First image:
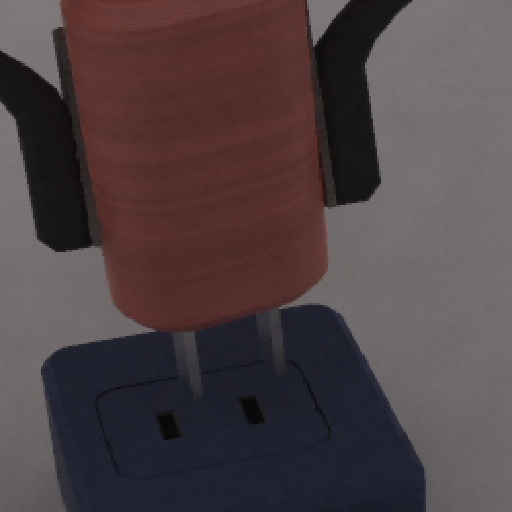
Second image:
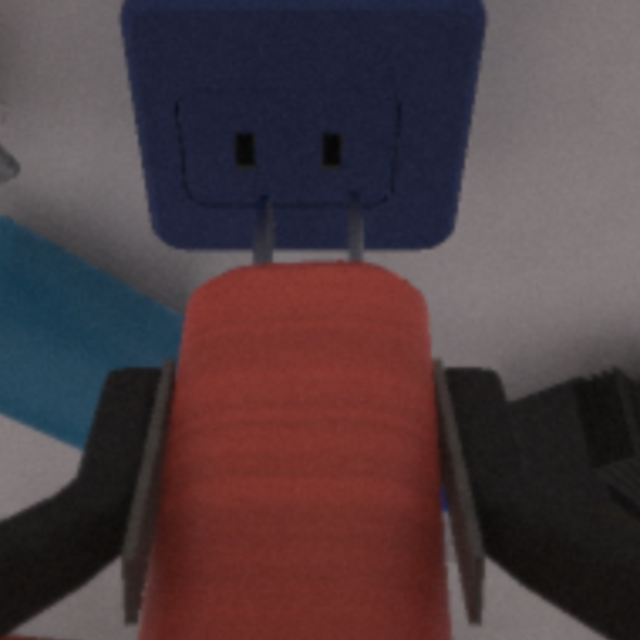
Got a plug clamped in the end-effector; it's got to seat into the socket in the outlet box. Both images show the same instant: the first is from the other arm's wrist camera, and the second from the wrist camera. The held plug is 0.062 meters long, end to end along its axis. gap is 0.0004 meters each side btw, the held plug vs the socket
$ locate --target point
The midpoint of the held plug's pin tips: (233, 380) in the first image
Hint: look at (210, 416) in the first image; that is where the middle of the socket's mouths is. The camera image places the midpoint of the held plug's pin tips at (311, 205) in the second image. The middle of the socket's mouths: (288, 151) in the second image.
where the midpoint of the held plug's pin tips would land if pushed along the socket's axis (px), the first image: (236, 423)
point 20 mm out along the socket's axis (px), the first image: (199, 299)

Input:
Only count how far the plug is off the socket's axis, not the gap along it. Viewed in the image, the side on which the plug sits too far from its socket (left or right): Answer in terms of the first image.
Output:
Right

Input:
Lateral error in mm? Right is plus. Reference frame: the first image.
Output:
3.7 mm
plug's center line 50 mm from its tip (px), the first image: (190, 59)
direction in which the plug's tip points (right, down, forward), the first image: [0.09, 0.80, 0.59]

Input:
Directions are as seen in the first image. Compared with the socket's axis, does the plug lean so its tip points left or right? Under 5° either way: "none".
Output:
none

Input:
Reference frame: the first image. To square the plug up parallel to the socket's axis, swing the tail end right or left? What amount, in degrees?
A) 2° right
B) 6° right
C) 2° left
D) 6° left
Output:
A
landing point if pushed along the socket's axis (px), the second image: (311, 164)

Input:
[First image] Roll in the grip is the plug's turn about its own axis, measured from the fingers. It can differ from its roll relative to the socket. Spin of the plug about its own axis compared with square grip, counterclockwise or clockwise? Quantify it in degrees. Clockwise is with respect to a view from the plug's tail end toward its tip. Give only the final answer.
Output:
counterclockwise, 8°

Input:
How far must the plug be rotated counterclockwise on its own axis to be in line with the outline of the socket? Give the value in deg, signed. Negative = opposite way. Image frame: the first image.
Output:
-8

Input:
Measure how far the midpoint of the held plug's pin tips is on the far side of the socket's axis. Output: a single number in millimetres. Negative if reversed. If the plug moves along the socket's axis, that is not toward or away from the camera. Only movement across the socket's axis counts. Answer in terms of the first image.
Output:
-2.4

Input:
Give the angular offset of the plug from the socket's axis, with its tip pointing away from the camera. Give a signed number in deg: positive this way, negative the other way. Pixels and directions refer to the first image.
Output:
+1
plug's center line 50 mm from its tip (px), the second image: (296, 606)

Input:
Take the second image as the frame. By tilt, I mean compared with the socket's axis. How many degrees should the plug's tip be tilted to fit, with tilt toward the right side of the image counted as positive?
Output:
-2°

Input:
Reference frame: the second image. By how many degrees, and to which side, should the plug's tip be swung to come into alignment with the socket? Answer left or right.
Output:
2 degrees, left

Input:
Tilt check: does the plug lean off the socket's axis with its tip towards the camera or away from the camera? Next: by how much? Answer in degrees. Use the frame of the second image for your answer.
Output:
towards, 1°

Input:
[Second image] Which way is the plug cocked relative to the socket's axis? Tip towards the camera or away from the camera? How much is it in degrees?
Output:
towards, 1°
